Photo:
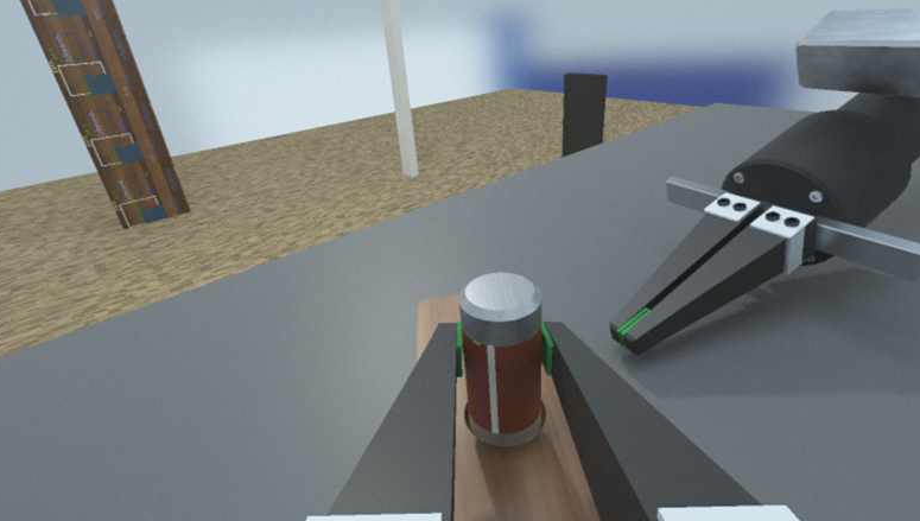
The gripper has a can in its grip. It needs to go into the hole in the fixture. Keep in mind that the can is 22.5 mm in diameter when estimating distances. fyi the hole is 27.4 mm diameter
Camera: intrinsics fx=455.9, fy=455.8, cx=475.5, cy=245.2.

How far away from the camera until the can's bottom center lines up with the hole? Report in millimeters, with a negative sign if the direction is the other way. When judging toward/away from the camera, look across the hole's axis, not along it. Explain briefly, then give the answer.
Bottom at (505, 421), hole at (504, 411)
Gap along the axis ≈ 3.3 mm
Pushed straight in, it lands at (505, 428)
Its miss has a component of 16.7 px closer to the camera
Scale that way ≈ 2.43 px/mm
Offset = 16.7 / 2.43 = 6.9 mm
=> 6.9
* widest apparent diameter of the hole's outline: 82 px
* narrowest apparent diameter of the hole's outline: 64 px
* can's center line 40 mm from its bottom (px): (500, 318)
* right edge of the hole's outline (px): (545, 410)
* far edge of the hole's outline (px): (503, 382)
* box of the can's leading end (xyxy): [476, 399, 534, 445]
